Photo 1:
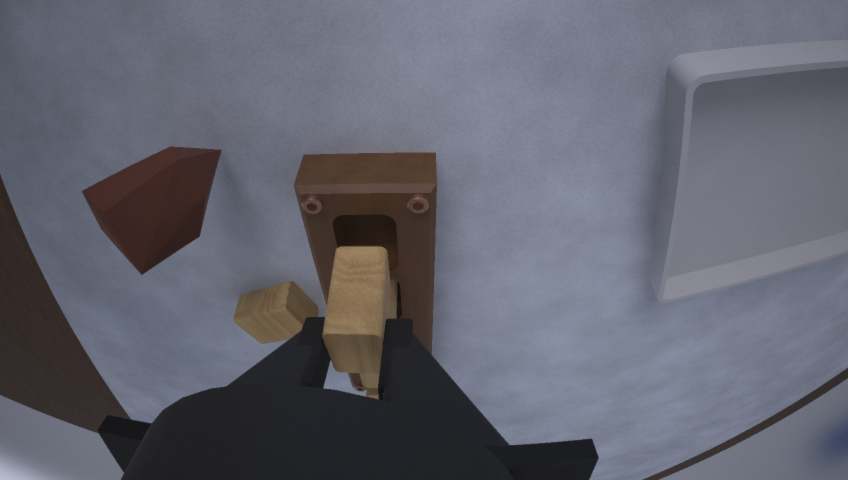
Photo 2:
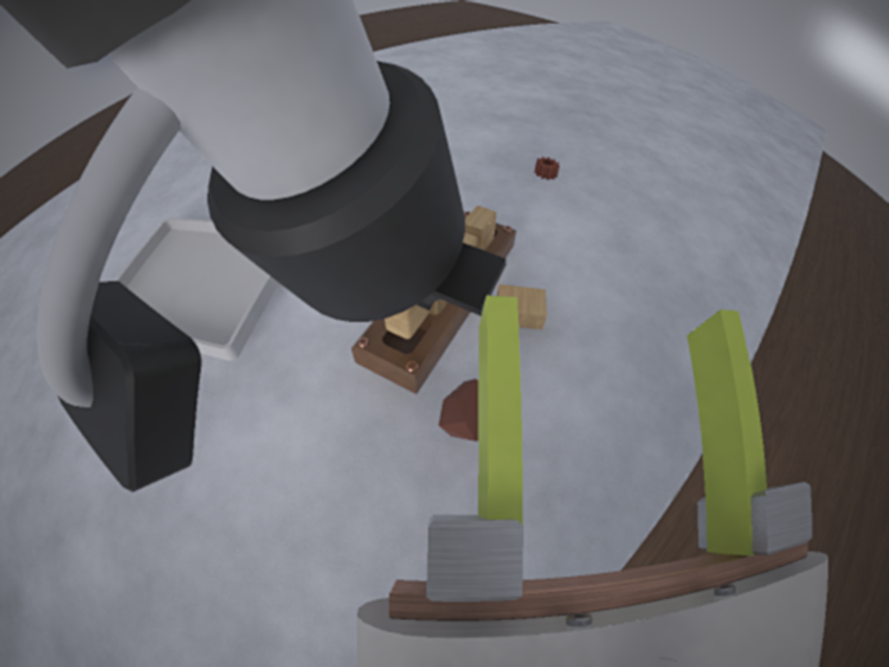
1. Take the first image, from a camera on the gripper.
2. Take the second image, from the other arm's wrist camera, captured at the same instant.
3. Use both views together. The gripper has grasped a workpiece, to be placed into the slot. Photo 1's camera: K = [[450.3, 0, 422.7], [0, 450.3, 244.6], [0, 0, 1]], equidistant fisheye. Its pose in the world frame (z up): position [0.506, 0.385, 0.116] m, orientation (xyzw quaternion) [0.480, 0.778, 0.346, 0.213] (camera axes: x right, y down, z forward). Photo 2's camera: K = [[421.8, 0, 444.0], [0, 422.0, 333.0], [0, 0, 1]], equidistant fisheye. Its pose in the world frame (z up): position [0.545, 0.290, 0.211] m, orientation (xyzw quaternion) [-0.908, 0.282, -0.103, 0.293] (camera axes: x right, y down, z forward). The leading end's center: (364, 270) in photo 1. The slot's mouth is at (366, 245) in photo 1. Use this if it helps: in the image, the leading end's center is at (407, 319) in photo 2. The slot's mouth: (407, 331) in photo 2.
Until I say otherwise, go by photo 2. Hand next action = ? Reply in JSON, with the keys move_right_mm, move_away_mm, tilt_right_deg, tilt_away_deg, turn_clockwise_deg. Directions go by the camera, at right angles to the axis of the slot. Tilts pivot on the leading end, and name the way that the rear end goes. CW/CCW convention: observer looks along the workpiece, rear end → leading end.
{"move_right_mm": -1.0, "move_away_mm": -1.2, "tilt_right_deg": 0, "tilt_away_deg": 0, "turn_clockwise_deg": 0}
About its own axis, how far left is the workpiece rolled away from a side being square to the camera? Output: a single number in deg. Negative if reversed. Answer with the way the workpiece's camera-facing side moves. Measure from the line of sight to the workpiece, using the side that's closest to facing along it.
35
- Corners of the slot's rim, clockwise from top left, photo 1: (330, 214), (395, 214), (399, 271), (342, 271)
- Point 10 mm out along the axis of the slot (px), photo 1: (364, 268)
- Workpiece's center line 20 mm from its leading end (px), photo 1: (359, 323)
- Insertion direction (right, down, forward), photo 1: [0.00, -0.74, 0.67]
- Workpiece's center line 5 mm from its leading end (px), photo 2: (407, 313)
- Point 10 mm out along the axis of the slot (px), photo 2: (406, 320)
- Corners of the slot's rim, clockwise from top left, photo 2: (404, 308), (434, 321), (409, 356), (378, 341)
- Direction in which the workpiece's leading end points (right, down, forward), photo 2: [-0.02, 0.59, 0.81]
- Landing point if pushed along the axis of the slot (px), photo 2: (408, 329)
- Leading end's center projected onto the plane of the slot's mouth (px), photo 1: (366, 248)
